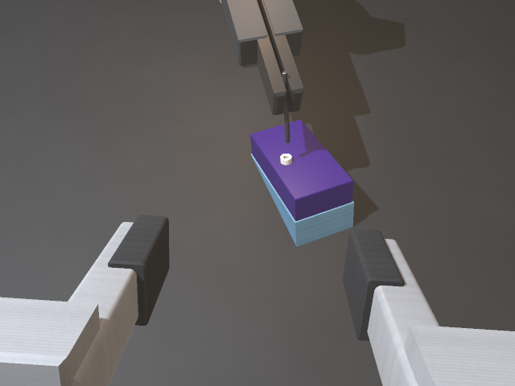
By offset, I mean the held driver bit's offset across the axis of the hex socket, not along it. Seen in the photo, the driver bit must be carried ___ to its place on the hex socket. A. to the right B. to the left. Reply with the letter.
B
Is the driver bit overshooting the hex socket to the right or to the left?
right
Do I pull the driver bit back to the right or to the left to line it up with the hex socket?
left
